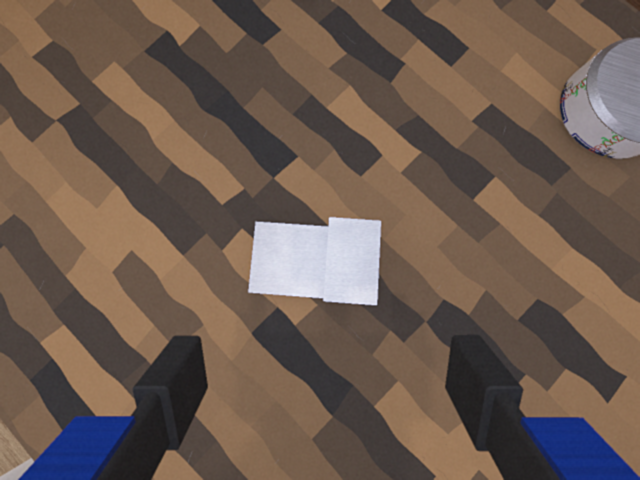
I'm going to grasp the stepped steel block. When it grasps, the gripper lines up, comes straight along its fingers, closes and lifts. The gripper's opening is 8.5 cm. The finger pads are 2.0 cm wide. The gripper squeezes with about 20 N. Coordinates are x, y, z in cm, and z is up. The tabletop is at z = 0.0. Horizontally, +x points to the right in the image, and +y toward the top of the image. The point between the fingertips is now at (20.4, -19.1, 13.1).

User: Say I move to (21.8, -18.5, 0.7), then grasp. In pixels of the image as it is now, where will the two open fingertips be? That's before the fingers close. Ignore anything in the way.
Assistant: (287, 310) and (400, 310)

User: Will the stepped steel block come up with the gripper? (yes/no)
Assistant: no

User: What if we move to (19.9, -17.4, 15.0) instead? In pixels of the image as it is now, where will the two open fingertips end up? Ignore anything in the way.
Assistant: (167, 317) and (453, 317)

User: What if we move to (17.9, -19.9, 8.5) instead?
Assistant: (191, 353) and (361, 353)

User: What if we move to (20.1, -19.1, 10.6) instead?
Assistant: (222, 347) and (419, 347)

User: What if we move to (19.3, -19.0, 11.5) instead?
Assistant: (195, 347) and (404, 347)

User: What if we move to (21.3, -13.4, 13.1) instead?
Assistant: (236, 203) and (463, 201)

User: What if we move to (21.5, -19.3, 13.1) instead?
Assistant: (236, 367) and (480, 367)

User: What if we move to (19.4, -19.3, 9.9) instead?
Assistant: (210, 349) and (397, 348)
